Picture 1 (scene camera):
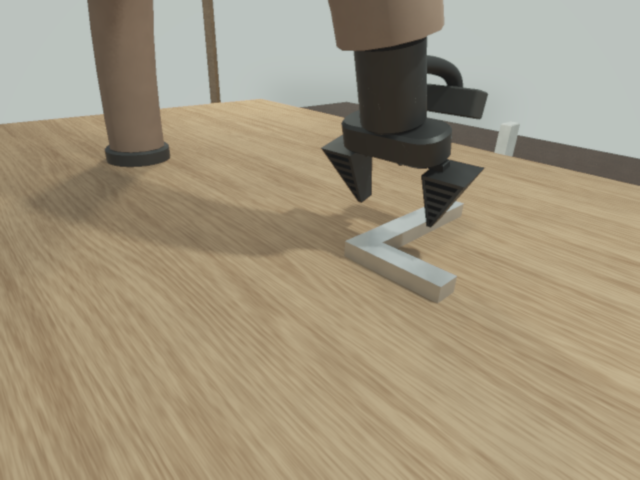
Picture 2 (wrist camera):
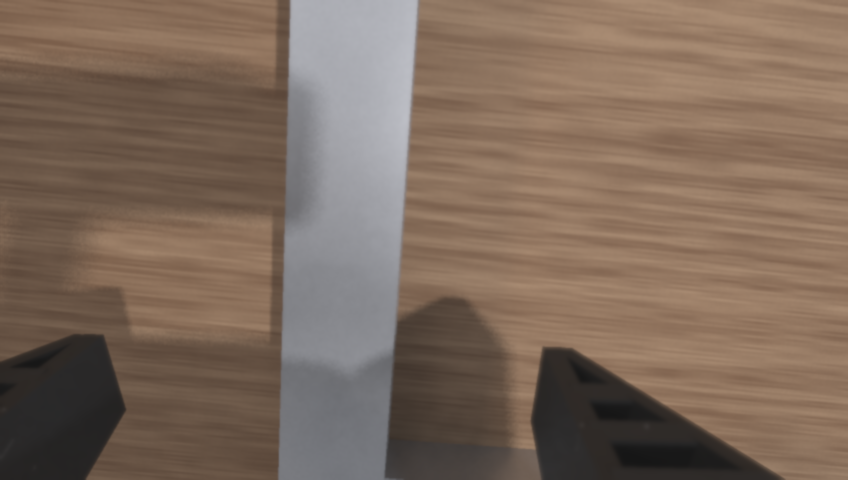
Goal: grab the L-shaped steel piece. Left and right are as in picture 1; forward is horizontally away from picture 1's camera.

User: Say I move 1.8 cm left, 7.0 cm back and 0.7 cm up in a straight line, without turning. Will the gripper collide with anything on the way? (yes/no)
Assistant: no
